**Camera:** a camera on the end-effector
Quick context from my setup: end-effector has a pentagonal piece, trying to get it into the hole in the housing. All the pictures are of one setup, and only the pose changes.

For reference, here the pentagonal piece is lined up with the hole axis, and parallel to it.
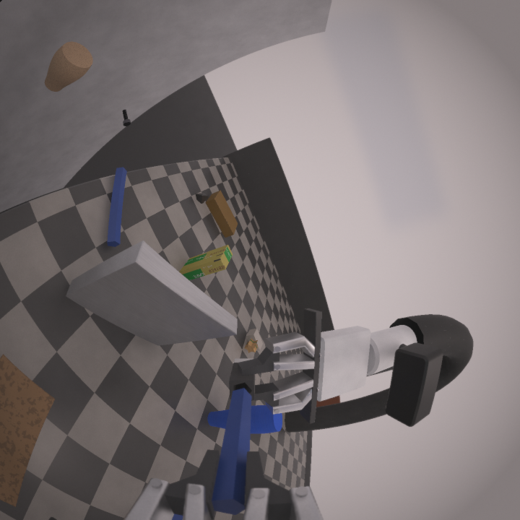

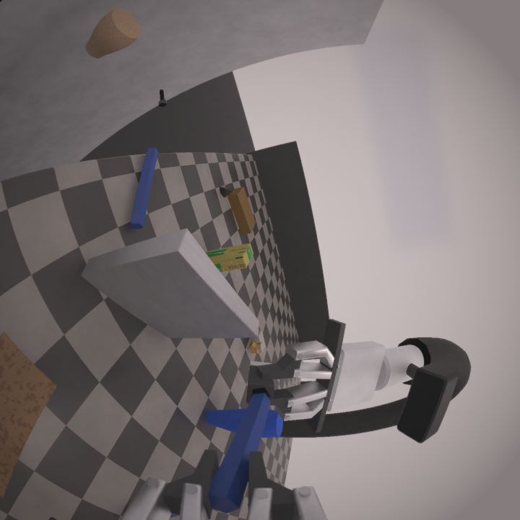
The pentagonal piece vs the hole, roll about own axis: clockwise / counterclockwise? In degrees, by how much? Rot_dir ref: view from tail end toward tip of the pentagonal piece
2° counterclockwise

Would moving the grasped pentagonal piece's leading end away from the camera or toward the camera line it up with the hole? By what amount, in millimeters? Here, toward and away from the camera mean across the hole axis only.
2 mm toward

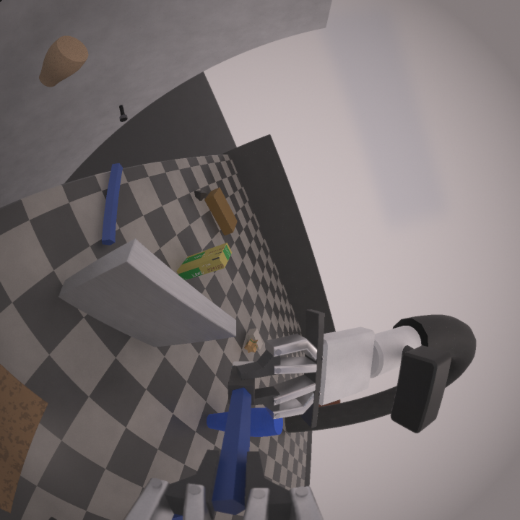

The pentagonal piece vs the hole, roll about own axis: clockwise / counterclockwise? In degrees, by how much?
0°

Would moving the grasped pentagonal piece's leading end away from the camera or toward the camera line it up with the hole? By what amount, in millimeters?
0 mm

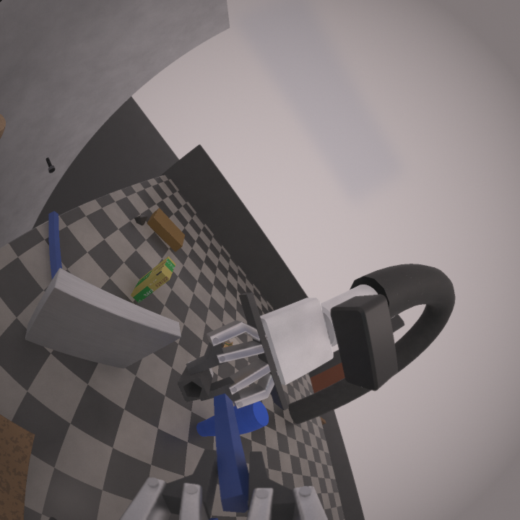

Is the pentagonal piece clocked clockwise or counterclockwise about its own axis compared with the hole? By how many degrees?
16° clockwise

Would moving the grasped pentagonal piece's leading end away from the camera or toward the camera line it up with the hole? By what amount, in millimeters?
1 mm toward
